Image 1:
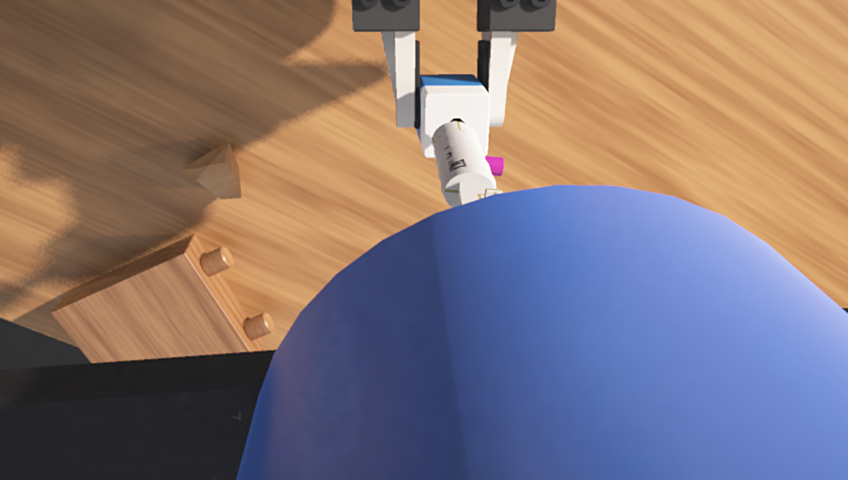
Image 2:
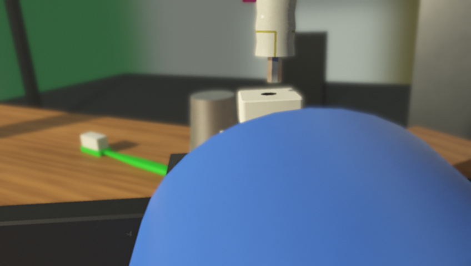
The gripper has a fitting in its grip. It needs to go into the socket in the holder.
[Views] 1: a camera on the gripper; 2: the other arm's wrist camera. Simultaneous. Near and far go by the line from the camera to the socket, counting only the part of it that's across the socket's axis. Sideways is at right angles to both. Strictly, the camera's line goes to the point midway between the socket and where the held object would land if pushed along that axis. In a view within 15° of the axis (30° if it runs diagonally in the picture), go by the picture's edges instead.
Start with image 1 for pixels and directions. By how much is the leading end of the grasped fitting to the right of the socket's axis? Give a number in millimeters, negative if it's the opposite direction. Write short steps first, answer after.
Tip at (451, 131), socket at (456, 126)
Gap along the axis ≈ 3.3 mm
Pushed straight in, it lands at (450, 127)
Its miss has a component of 6.4 px to the left
Scale that way ≈ 3.9 px/mm
Offset = 6.4 / 3.9 = 1.6 mm
=> -1.6

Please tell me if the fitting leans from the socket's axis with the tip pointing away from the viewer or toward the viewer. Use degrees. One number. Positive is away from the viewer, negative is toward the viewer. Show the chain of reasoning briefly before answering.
If it were straight, the fitting would be seen about 19° from end-on
It's seen about 18° from end-on
Its rear end leans 19 - 18 = 1° toward the viewer, so its tip points away from the viewer
=> 1

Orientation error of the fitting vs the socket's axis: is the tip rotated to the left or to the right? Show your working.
Tip at (451, 131)
30 mm back along its center line: (464, 173)
If it were straight, that would be at (470, 173)
The difference has a component of 5.6 px to the left
At about 4.72 px/mm, that's 5.6 / 4.72 = 1.2 mm
Its rear end leans asin(1.2 / 30) = 2° that way, so its tip points to the right
=> right

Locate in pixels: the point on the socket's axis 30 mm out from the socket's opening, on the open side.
(475, 166)

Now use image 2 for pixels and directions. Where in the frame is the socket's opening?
(268, 93)

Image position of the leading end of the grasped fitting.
(274, 81)

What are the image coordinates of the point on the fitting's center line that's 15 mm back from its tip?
(275, 27)

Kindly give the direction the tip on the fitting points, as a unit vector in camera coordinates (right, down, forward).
[0.00, 0.96, 0.29]

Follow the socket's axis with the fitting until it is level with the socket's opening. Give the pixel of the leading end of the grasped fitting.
(274, 93)
